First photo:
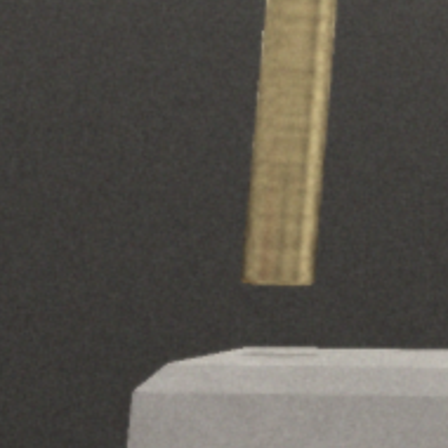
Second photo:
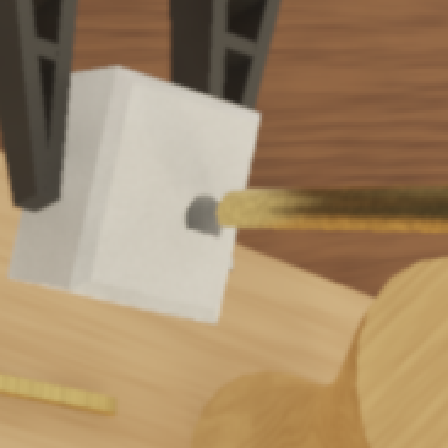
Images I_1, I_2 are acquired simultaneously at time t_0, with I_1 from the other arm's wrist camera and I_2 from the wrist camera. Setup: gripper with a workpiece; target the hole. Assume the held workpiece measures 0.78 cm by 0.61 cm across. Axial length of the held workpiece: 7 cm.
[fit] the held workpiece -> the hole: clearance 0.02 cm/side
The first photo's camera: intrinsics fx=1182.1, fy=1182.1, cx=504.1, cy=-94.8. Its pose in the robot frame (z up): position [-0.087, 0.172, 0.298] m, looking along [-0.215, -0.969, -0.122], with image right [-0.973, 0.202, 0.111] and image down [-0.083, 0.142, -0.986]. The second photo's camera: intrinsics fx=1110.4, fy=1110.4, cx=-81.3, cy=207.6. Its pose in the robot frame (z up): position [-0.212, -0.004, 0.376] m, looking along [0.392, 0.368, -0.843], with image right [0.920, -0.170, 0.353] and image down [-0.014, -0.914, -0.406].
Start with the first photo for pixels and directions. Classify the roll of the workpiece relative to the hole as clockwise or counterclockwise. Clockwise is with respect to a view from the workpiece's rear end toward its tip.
counterclockwise

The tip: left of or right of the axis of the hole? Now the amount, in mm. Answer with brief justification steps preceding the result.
Tip at (277, 283), hole at (277, 354)
Gap along the axis ≈ 7.0 mm
Pushed straight in, it lands at (272, 355)
Its miss has a component of 4.9 px left
Scale that way ≈ 9.83 px/mm
Offset = 4.9 / 9.83 = 0.5 mm
So: 0.5 mm left

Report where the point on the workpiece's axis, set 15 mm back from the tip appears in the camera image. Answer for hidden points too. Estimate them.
(290, 138)

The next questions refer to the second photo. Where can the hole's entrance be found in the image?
(205, 218)

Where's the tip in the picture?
(235, 213)

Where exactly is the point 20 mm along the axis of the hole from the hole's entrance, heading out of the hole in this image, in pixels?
(288, 224)

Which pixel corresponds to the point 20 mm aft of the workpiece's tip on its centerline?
(322, 213)

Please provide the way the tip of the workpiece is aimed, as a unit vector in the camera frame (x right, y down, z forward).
[-0.38, 0.00, 0.93]

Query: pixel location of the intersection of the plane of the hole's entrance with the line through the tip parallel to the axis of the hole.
(208, 211)
